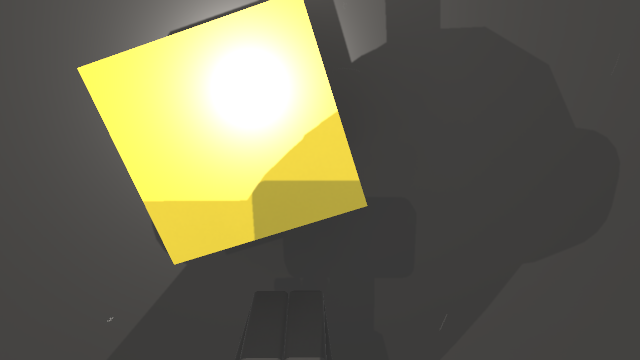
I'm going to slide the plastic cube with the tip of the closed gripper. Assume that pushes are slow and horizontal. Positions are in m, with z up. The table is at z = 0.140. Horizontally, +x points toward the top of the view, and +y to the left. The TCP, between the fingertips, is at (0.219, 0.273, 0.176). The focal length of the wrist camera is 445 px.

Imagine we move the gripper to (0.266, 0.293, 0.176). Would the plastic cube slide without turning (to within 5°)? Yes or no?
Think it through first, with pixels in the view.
The push goes from (289, 316) to (202, 153).
In the view, it goes mostly up.
The center of mass is at (246, 118). Projected to the push's height, it's at (239, 129).
The push's line passes left of the center of mass.
Pushing up, left of the center of mass, turns it clockwise.
Answer: No
